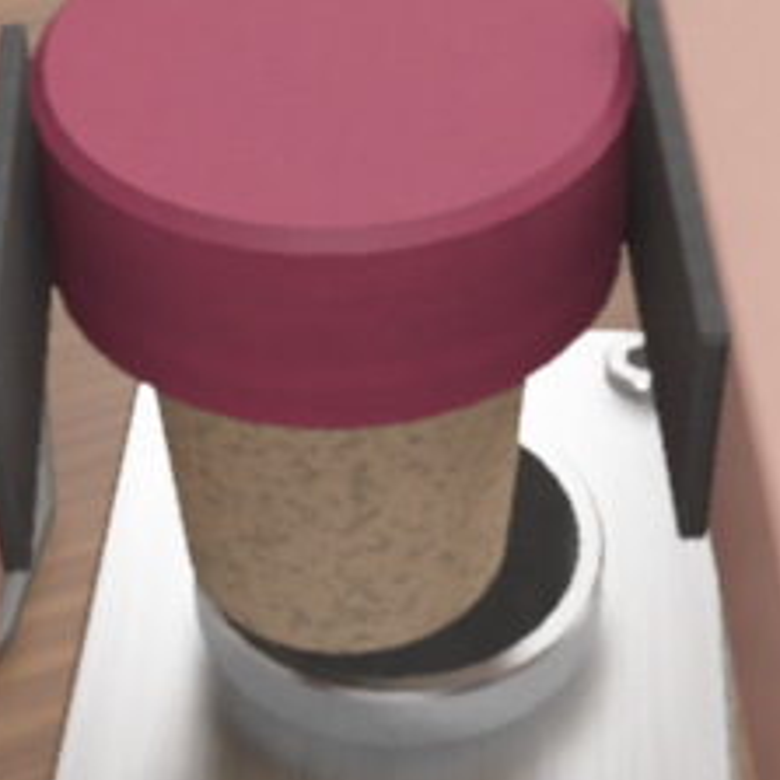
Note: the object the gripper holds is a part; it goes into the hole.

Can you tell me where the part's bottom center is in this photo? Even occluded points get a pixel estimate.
(344, 527)
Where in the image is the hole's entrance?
(396, 533)
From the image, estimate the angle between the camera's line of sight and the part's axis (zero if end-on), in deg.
43°
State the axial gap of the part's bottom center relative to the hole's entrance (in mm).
1.8 mm
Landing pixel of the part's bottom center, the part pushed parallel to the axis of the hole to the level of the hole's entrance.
(345, 545)
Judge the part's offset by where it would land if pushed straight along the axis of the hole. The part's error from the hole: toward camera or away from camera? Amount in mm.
Toward camera, 1.1 mm.
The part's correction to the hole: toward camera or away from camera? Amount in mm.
Away from camera, 1.1 mm.
